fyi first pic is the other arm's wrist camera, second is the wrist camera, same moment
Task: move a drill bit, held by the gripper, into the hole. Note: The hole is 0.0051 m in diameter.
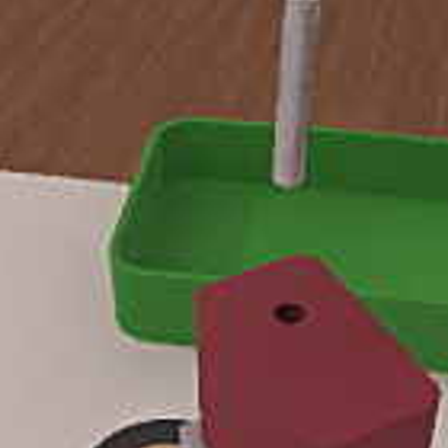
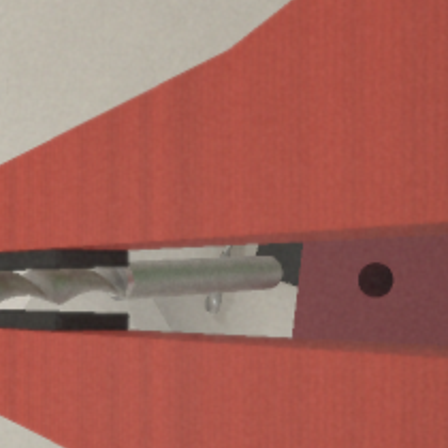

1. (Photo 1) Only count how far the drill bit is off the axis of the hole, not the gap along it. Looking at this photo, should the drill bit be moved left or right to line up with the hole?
It should be moved right.
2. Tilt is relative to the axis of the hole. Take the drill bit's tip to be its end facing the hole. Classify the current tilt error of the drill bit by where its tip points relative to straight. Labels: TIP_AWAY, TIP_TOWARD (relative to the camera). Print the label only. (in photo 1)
TIP_AWAY
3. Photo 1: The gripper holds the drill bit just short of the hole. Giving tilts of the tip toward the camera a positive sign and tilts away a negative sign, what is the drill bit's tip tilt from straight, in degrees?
-2°
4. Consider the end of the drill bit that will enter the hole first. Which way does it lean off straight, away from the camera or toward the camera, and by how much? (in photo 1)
Away from the camera, 2°
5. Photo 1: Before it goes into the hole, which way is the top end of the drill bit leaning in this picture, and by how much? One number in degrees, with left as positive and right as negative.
-3°
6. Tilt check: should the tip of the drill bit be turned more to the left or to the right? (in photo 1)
right
